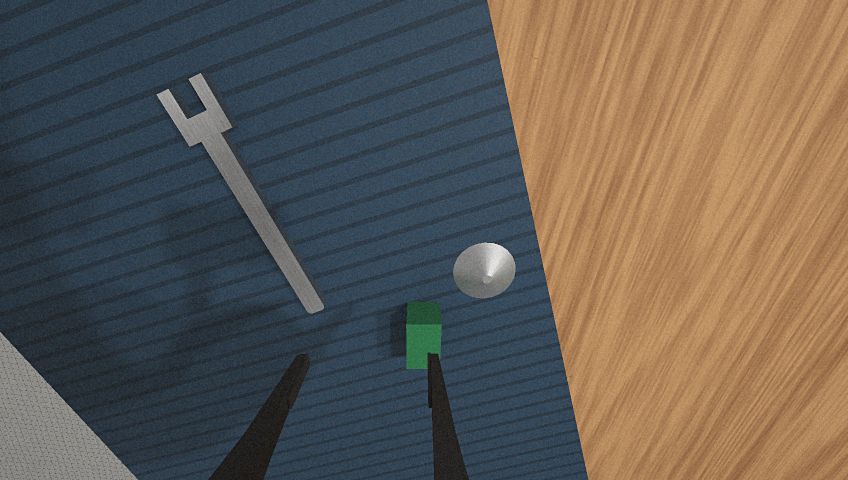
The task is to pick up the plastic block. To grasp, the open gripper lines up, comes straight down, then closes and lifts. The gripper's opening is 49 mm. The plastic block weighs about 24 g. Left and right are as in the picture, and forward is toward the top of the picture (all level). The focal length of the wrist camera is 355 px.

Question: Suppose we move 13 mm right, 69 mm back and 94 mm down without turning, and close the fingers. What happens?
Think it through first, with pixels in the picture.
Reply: Open fingertips: (376, 345) and (442, 345)
Their height above the table: 20 mm
Way in: clear.
The fingers overlap it by 8 mm from their tips.
Width at the pads: 24 mm
Once gripped, the pads press on it head-on.
Weight: about 24 g
Center of mass: (423, 334), 5 mm horizontally from the middle of where it's gripped
The pads can hold that.
Answer: It's held firmly, and lifts cleanly.

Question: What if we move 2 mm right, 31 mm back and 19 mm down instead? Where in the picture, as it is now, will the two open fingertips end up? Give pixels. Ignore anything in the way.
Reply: (332, 382) and (430, 382)

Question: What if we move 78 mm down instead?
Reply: (346, 272) and (425, 272)

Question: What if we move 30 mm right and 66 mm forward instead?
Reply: (372, 205) and (513, 204)

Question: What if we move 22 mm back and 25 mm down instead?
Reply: (329, 358) and (426, 357)

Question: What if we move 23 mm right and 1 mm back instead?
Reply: (363, 359) and (481, 358)

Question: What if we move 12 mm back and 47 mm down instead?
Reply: (337, 317) and (425, 316)

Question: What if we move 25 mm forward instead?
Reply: (301, 308) and (427, 307)

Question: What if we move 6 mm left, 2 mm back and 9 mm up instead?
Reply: (289, 378) and (413, 378)
